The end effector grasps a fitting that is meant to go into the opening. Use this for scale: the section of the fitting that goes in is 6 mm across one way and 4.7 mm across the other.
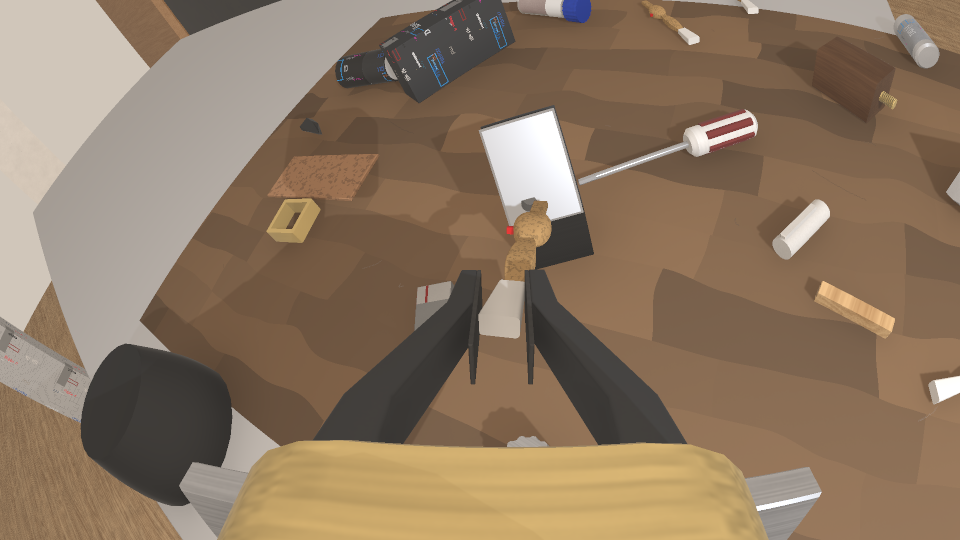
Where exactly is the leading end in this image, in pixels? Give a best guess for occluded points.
(540, 204)
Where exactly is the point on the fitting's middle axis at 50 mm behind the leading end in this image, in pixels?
(520, 263)
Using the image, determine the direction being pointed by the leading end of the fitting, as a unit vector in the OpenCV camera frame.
[0.24, -0.47, 0.85]
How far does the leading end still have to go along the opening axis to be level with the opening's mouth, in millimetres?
Hard to tell from nearly end-on: probably 0 to 19 mm. A side view would help.
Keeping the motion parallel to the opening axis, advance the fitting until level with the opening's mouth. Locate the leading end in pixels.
(540, 200)
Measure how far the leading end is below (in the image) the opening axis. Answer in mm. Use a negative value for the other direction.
-1.6
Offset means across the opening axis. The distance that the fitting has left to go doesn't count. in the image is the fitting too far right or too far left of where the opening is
too far right
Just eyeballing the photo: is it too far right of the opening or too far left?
It's too far right.
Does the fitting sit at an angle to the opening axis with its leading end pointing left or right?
right
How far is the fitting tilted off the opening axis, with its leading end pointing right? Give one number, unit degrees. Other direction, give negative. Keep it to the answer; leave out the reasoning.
7
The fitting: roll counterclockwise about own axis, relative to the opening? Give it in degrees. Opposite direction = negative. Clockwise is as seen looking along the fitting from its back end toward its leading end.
-17
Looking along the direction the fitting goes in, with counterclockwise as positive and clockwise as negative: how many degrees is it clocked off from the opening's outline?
-17°
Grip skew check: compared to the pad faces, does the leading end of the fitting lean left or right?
right
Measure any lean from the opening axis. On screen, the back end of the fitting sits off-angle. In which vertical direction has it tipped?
Down
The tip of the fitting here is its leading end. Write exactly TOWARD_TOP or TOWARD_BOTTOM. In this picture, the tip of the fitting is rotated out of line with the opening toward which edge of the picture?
TOWARD_TOP
